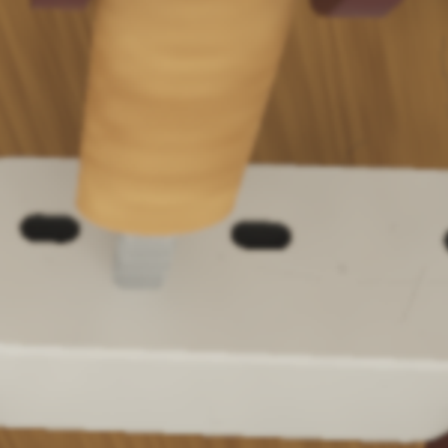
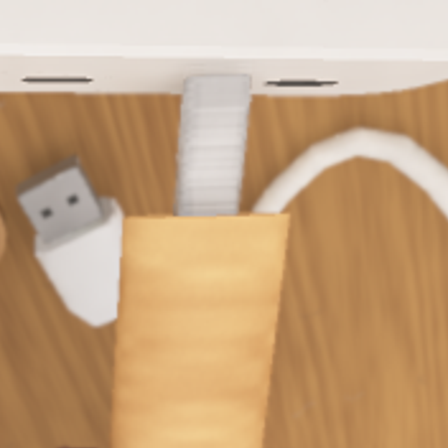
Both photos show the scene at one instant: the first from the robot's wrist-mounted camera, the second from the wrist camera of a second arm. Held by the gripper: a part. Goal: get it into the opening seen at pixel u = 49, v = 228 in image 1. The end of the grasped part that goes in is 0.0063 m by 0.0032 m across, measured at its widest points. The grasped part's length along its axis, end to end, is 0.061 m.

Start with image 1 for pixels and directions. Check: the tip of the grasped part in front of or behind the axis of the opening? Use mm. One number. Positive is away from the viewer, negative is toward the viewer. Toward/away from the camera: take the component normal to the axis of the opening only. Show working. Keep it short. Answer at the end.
Image 1: tip at (138, 278), opening at (49, 228)
Image 2: tip at (217, 76), opening at (300, 83)
Let g be the gap along the axis, d the offset away from image 1's camera, and s the offset to the right in image 1
s ≈ 11.2 mm
In image 1 it looks -4.0 mm out along the axis: 0.61 g + 0.79 d - 0.05 s = -4.0
In image 2 it looks -0.8 mm out along the axis: 0.99 g + 0.1 d - 0.06 s = -0.8
Solving: g = 0.3 mm, d = -4.6 mm
=> -4.6
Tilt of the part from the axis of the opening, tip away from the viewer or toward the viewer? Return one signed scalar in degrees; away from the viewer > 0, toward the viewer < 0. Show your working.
Tip at (138, 278)
30 mm back along its center line: (184, 60)
If it were straight, that would be at (200, 69)
The difference has a component of 6.7 px away from the viewer
At about 9.3 px/mm, that's 6.7 / 9.3 = 0.7 mm
Its back end leans asin(0.7 / 30) = 1° that way, so its tip points toward the viewer
=> -1
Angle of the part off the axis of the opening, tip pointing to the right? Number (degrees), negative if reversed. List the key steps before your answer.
Tip at (138, 278)
30 mm back along its center line: (184, 60)
If it were straight, that would be at (200, 69)
The difference has a component of 17.6 px to the left
At about 11.56 px/mm, that's 17.6 / 11.56 = 1.5 mm
Its back end leans asin(1.5 / 30) = 3° that way, so its tip points to the right
=> 3
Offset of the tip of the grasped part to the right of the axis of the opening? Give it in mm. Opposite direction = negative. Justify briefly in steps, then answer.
Tip at (138, 278), opening at (49, 228)
Gap along the axis ≈ 0.3 mm
Pushed straight in, it lands at (138, 280)
Its miss has a component of 97.7 px to the right
Scale that way ≈ 8.76 px/mm
Offset = 97.7 / 8.76 = 11.2 mm
=> 11.2
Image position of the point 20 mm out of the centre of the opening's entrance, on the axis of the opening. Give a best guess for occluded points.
(70, 95)
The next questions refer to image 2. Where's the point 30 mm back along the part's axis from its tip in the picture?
(189, 394)
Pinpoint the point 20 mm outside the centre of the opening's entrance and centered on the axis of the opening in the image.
(269, 290)
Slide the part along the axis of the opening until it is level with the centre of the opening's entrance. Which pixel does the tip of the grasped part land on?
(218, 73)
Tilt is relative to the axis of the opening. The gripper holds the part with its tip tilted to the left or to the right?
The tip is tilted to the left.
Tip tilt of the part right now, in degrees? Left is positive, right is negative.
+2°
